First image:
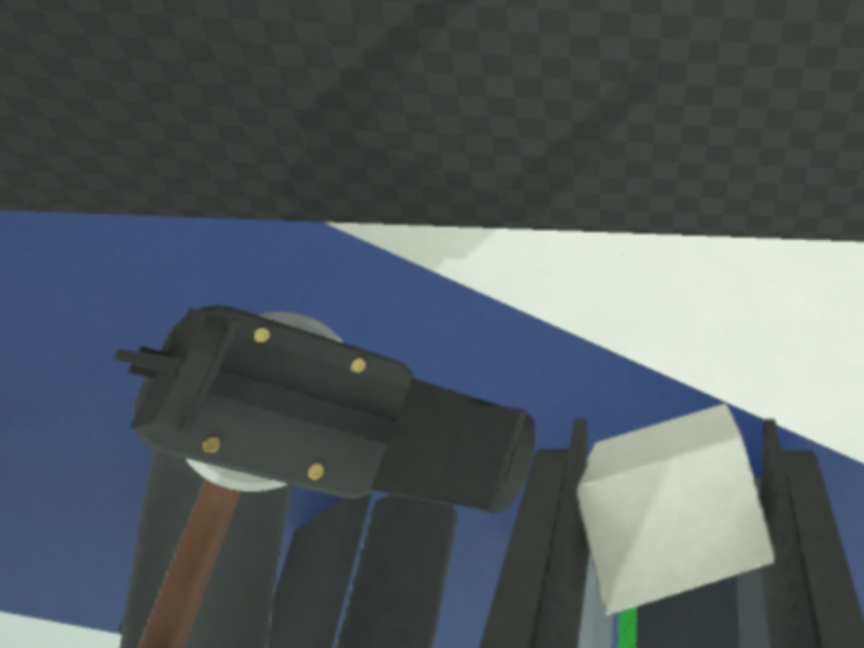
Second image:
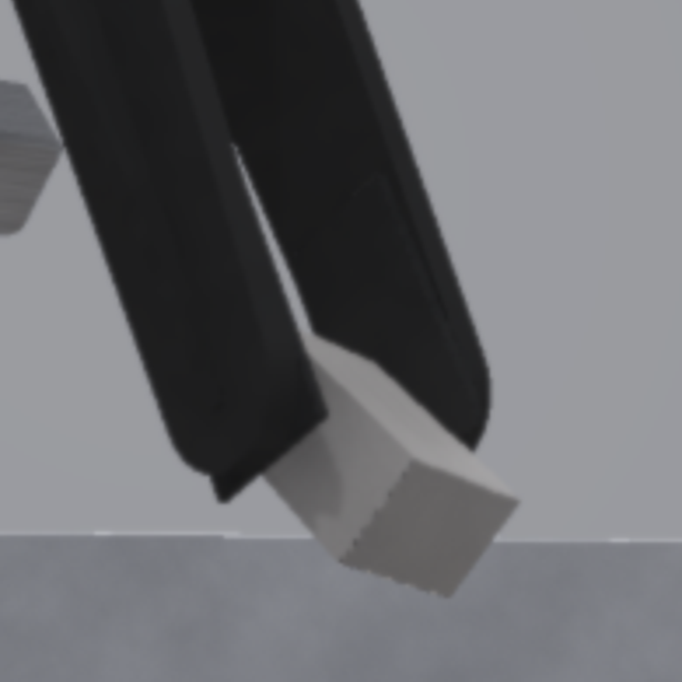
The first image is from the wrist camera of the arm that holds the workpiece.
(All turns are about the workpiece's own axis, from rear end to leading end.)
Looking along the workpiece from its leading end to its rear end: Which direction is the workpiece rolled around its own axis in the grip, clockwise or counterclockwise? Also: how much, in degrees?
16 degrees clockwise
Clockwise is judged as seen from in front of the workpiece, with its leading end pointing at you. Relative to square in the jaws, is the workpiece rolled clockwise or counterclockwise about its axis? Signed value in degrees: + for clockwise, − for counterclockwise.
+16
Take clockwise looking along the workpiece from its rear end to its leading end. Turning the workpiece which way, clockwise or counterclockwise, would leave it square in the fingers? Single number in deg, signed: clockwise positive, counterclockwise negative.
+16
